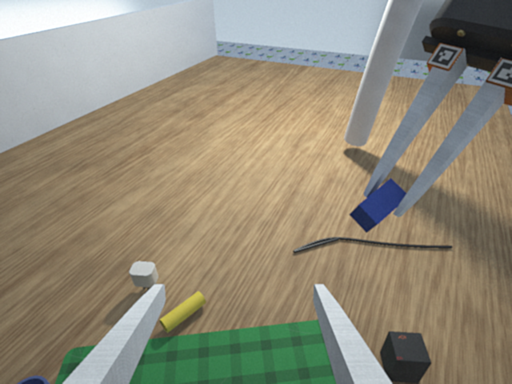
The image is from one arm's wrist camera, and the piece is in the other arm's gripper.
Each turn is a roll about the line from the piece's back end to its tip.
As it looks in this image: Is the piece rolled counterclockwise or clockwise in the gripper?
Clockwise
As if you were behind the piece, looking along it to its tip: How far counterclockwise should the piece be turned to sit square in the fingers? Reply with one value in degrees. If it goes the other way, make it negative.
-22
